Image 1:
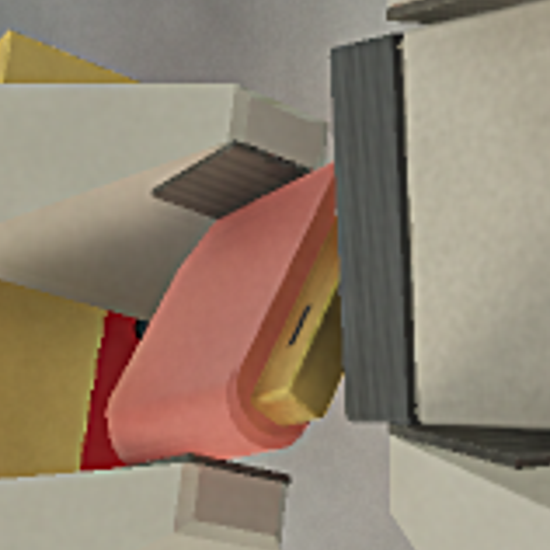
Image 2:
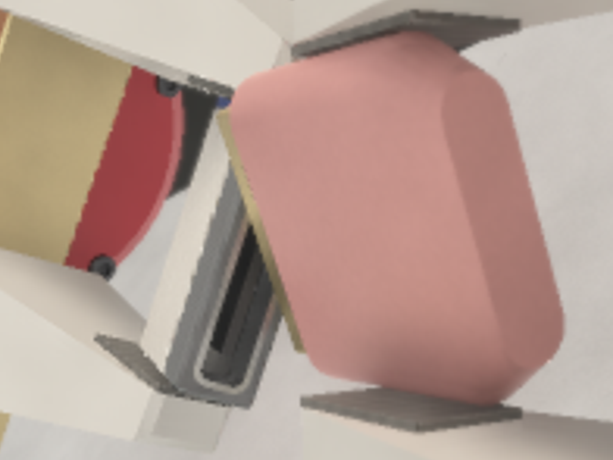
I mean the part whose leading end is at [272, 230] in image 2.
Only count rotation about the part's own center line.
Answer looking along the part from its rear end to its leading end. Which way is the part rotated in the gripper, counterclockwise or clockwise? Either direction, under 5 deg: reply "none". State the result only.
Counterclockwise

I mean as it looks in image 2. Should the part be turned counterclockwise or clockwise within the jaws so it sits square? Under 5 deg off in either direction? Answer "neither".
Clockwise

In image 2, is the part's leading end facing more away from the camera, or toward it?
Away

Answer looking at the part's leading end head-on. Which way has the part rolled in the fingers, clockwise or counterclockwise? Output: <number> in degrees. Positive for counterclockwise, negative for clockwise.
-20
